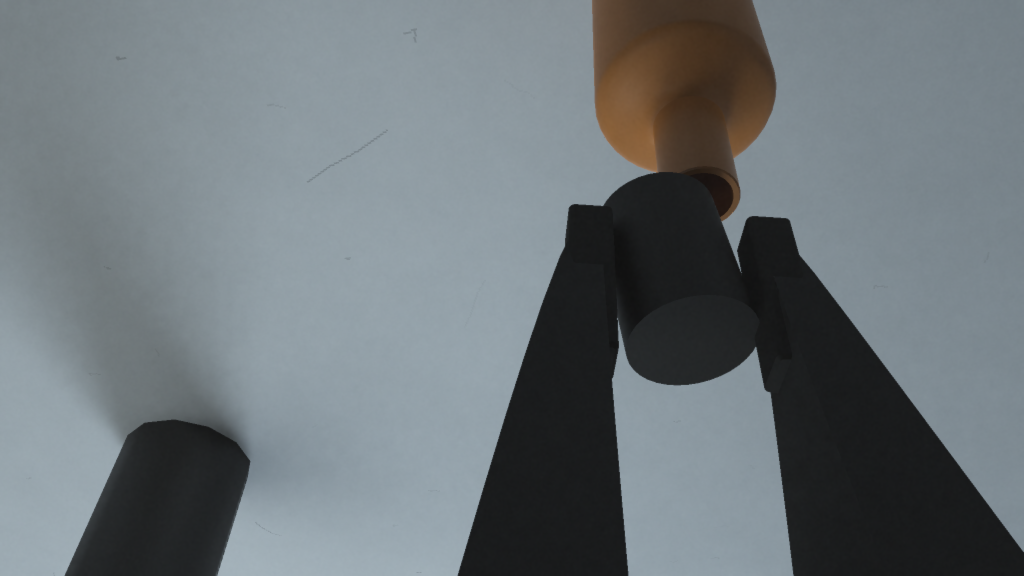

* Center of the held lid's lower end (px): (655, 217)
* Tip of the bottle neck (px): (700, 199)
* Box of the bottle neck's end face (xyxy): [660, 167, 740, 229]
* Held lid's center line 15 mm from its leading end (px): (676, 289)
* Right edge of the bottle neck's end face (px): (740, 193)
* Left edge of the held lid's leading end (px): (598, 230)
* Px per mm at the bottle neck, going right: 6.8
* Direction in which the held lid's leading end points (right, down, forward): [-0.08, -0.70, 0.71]
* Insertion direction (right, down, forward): [0.05, -0.70, 0.72]
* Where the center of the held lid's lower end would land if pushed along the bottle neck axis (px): (653, 202)
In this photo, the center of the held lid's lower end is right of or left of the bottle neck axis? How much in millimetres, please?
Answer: 7 mm left
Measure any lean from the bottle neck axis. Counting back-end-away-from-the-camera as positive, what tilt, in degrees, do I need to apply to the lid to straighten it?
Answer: -2.5 degrees
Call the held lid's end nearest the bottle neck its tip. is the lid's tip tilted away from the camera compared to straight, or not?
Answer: no
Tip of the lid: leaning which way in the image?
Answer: Left
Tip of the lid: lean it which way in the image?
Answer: Right
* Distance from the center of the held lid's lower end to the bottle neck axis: 7 mm
